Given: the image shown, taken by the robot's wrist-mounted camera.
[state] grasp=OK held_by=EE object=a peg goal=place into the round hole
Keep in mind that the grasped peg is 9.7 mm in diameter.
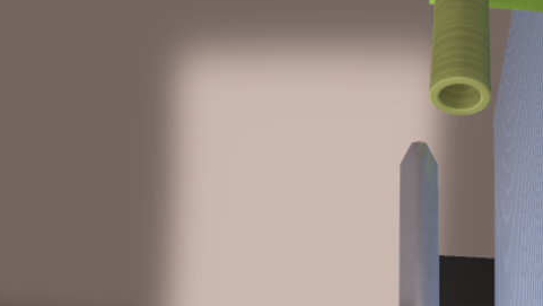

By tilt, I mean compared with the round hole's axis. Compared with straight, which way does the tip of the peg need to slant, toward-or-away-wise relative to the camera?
Away from the camera
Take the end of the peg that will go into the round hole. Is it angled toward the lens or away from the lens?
Toward the lens
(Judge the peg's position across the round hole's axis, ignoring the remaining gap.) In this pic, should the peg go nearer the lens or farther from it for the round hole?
Nearer
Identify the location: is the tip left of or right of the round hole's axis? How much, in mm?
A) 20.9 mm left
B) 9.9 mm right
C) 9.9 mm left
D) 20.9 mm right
C
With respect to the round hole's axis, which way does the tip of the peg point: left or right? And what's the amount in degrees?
left, 3°
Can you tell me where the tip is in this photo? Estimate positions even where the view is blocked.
x=418, y=144
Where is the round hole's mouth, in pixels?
x=460, y=98
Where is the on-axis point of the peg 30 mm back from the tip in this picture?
x=418, y=259
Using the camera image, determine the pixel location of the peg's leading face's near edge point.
x=418, y=141
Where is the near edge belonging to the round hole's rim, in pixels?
x=461, y=84
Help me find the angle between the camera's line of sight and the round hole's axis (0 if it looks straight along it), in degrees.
52°
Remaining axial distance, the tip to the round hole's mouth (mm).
8.5 mm
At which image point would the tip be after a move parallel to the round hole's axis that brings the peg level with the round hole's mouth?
x=420, y=118
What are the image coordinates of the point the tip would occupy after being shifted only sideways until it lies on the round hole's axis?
x=459, y=125
